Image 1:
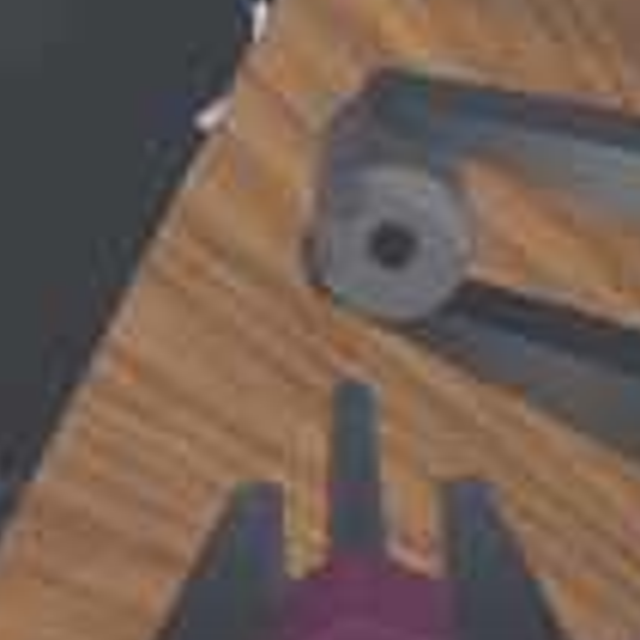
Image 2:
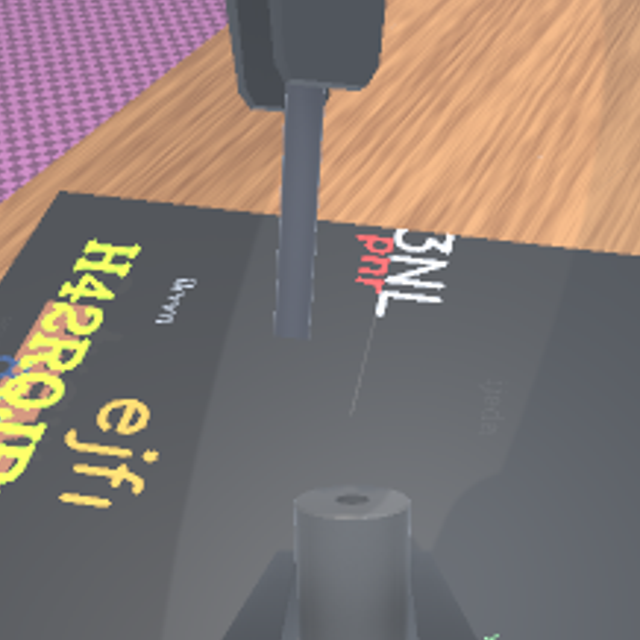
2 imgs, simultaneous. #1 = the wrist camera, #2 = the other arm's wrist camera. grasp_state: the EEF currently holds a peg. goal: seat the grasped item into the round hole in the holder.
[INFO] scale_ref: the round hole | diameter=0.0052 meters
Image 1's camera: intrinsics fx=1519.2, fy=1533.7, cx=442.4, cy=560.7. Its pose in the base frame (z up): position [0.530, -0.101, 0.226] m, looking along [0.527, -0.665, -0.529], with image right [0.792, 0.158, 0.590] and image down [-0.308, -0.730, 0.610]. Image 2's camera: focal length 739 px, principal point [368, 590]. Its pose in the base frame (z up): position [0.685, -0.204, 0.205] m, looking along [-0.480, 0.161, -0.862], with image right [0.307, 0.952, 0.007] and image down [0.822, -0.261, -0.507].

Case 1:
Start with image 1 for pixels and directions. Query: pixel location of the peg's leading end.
[351, 403]

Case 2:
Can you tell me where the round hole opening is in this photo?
[392, 246]

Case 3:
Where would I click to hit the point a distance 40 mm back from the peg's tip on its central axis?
[359, 602]

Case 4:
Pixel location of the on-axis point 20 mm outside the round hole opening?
[395, 322]

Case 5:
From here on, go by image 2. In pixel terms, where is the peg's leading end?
[291, 336]

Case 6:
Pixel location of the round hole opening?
[352, 499]

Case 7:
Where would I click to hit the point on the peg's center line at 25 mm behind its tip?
[303, 127]

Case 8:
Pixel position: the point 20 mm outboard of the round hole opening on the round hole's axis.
[351, 358]

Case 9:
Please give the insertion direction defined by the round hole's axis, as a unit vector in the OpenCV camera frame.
[0.00, 0.92, 0.38]

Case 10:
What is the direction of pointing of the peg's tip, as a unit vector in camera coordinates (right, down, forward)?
[-0.10, 0.93, 0.37]

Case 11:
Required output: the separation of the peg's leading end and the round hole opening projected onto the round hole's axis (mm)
22.8 mm

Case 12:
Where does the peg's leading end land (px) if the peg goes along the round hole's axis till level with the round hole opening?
[297, 497]

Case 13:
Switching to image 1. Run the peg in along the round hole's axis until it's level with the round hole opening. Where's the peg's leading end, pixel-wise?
[352, 308]

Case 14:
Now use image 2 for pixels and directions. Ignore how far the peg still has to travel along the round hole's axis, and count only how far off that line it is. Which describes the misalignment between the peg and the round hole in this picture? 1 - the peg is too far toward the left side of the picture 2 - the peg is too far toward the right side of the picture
1

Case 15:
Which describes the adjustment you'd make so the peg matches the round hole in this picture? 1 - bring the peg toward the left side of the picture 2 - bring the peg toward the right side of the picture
2

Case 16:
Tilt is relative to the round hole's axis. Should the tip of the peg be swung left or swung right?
It should be swung right.

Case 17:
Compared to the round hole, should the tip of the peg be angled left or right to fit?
Right.

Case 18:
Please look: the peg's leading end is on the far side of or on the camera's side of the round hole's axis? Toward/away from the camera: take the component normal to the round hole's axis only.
Far side

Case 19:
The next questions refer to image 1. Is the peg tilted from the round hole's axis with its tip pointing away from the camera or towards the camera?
Away

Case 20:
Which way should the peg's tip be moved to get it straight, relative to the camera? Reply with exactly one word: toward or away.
toward

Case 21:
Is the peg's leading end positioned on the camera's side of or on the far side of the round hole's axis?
Far side

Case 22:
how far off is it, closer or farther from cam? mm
farther, 7.0 mm
